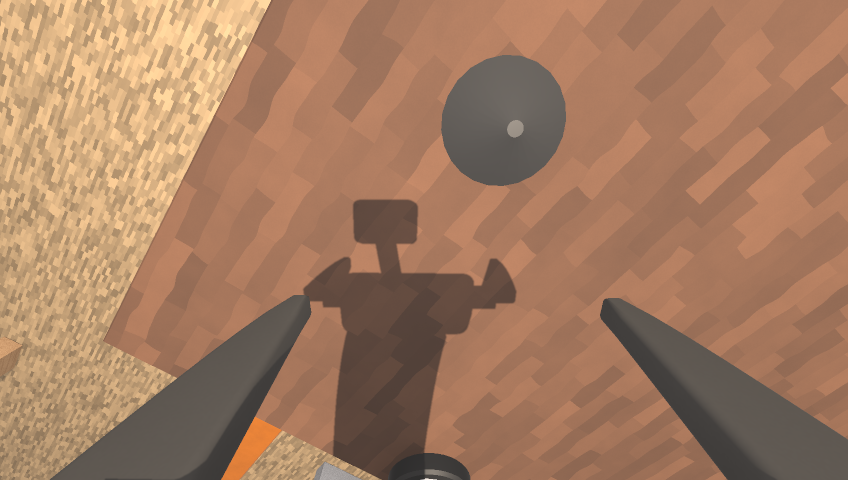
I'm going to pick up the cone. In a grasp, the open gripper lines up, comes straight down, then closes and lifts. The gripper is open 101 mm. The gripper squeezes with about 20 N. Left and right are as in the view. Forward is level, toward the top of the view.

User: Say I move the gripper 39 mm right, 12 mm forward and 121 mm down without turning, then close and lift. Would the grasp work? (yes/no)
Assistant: no
